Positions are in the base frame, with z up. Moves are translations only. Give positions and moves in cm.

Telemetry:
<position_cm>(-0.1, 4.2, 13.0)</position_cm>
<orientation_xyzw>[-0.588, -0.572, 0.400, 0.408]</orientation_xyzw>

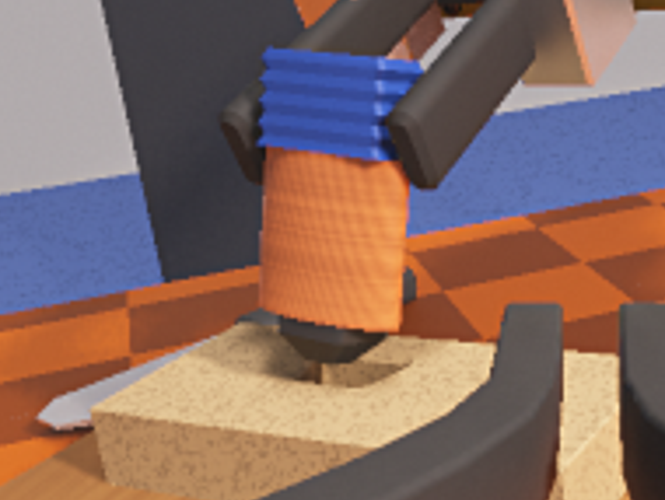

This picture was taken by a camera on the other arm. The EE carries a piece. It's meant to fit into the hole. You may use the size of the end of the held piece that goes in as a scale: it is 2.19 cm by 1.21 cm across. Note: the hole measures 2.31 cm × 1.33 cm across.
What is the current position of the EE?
(-0.1, 4.2, 13.0)
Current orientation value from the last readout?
[-0.588, -0.572, 0.400, 0.408]
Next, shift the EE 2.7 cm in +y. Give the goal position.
(-0.1, 6.9, 13.0)
